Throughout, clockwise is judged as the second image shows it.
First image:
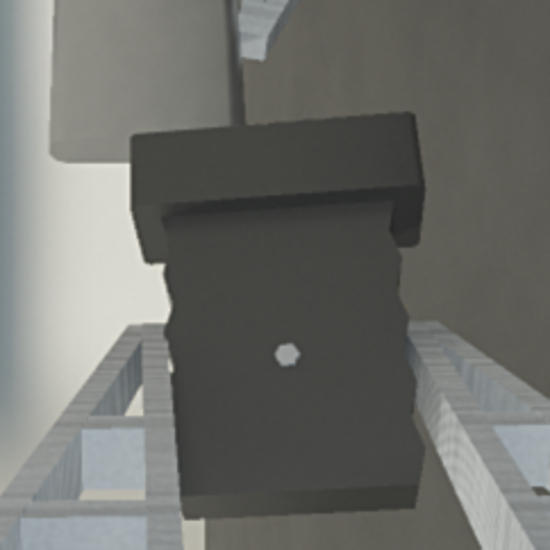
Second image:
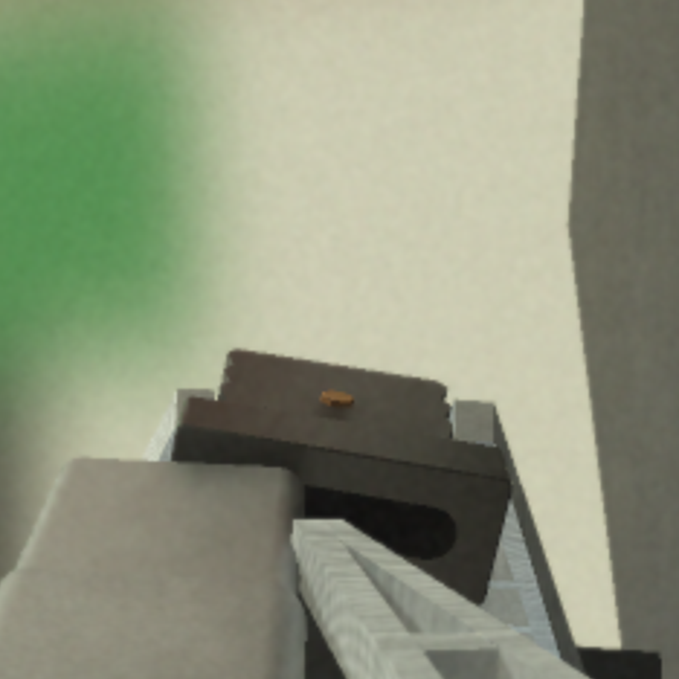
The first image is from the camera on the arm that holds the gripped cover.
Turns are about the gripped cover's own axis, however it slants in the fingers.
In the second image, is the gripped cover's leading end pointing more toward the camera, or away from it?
toward

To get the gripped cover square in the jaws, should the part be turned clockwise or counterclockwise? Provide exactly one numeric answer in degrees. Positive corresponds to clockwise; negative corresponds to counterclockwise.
-7
